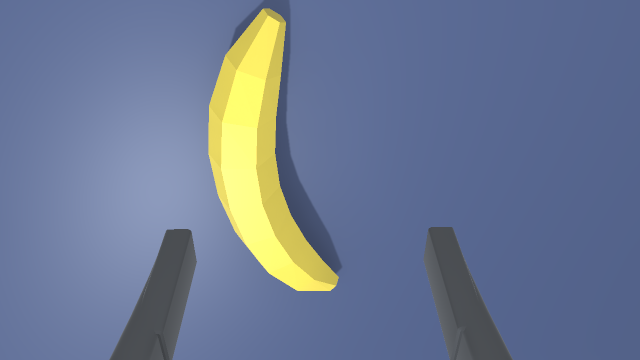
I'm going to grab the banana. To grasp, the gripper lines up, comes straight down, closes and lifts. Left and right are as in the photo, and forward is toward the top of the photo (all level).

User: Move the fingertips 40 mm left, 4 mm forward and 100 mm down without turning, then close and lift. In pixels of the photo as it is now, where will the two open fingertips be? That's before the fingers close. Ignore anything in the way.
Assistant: (139, 83) and (288, 82)

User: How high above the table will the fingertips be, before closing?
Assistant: 8 mm

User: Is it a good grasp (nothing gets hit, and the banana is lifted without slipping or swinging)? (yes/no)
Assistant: yes
